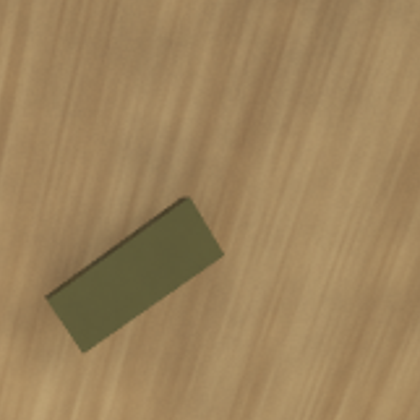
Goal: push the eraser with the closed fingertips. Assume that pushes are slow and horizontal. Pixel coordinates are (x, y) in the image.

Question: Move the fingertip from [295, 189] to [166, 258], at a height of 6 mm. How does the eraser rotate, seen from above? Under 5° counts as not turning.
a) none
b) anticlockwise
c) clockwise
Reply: a
